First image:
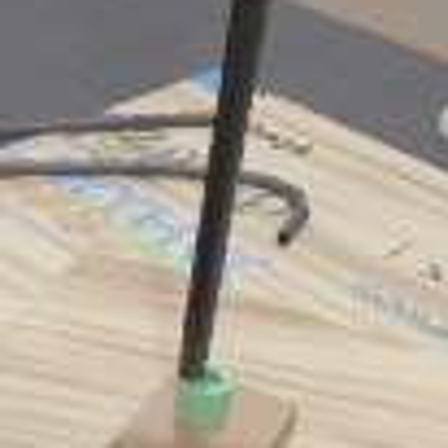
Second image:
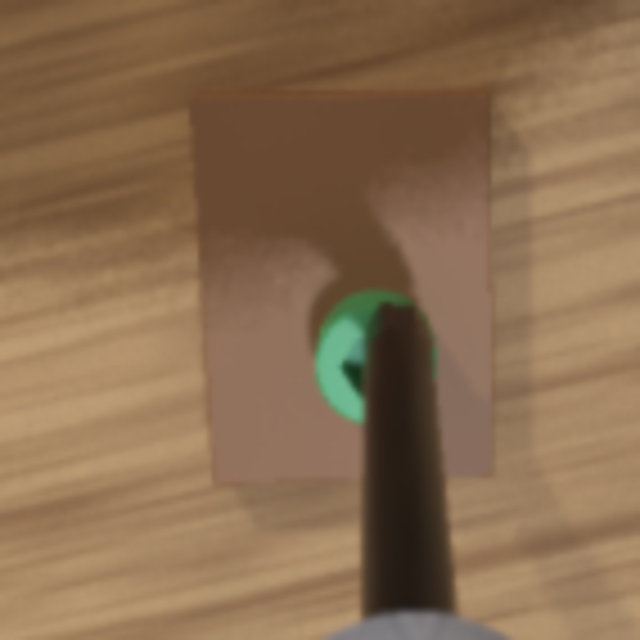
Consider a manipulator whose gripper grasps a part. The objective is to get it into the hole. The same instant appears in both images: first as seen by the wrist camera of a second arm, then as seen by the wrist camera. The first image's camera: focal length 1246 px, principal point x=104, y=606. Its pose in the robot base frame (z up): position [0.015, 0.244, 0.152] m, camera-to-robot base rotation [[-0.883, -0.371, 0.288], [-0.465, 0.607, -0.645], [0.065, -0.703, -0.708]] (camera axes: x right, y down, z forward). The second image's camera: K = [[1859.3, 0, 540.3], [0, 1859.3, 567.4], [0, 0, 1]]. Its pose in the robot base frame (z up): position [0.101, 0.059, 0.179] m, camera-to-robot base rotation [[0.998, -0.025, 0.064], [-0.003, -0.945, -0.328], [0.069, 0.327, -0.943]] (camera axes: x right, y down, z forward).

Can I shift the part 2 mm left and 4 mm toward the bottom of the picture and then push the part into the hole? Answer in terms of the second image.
No. Swing the part's back end 6 deg toward the top of the picture, pivoting on its tip. Roll it 2 deg counterclockwise, as seen from its back end. Then make that move, and guide it straight in.
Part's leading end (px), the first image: x=190, y=375
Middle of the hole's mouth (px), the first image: x=206, y=376
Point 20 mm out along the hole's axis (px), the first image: x=217, y=300
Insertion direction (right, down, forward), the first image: [-0.06, 0.70, 0.71]
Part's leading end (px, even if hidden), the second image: x=397, y=330
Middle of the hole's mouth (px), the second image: x=376, y=367
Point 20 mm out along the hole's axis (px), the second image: x=373, y=414
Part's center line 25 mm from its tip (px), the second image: x=400, y=413
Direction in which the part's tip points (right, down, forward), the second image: [-0.08, -0.42, 0.90]
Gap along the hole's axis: 2 mm
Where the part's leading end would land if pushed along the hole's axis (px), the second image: x=397, y=326
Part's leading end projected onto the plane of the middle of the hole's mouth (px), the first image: x=189, y=383

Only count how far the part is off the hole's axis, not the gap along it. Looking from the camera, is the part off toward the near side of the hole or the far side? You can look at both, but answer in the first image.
Near side

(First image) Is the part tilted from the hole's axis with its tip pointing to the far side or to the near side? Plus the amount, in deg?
6 deg to the near side

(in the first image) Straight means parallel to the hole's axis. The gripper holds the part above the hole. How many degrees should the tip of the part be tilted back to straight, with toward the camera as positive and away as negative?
-6°
